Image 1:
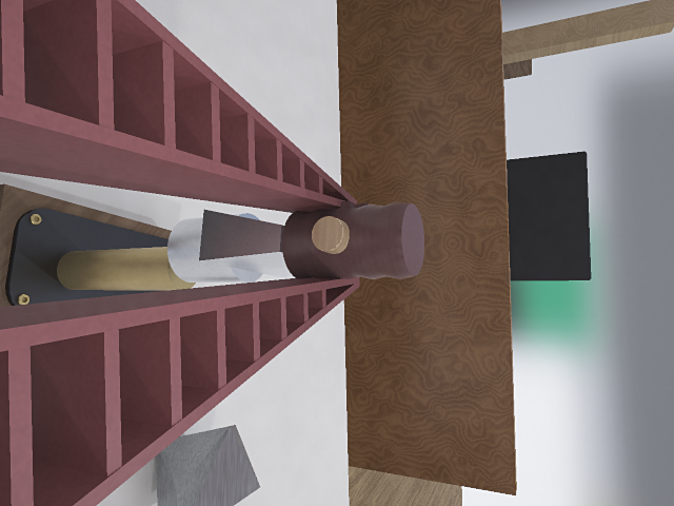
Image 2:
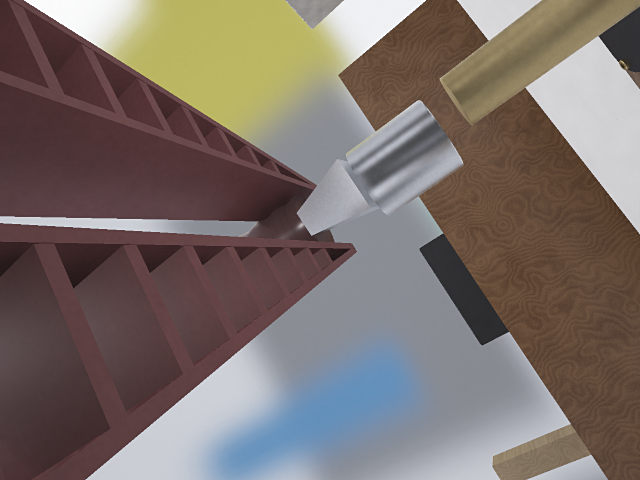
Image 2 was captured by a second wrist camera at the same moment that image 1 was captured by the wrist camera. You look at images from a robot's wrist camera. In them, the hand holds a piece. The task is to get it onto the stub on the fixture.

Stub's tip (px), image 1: (184, 268)
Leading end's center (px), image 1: (192, 250)
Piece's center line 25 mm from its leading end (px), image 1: (249, 247)
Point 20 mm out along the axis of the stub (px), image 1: (229, 267)
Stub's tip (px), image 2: (455, 102)
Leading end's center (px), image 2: (441, 132)
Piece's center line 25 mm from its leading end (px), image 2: (367, 184)
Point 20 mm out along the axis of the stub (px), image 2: (397, 145)
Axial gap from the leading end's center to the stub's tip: 7.9 mm
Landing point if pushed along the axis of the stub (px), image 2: (466, 114)
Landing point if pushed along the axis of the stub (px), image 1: (174, 251)
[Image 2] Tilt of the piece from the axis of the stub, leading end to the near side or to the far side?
Far side
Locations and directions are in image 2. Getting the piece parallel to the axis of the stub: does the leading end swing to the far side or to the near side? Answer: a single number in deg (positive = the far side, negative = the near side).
-3
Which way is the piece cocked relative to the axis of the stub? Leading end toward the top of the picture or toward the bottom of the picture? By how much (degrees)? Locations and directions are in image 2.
1 deg down
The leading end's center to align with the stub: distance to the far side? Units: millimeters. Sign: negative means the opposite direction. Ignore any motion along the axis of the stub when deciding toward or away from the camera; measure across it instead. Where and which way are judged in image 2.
+6.2
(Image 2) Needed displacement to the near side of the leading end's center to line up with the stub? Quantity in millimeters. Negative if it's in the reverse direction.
-6.2
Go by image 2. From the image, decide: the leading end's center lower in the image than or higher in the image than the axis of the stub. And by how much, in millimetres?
4.6 mm lower
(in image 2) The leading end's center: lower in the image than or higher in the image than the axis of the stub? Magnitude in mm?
4.6 mm lower
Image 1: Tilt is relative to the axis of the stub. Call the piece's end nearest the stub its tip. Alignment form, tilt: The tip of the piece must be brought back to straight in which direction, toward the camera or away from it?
The tip must be brought back 3° toward the camera.
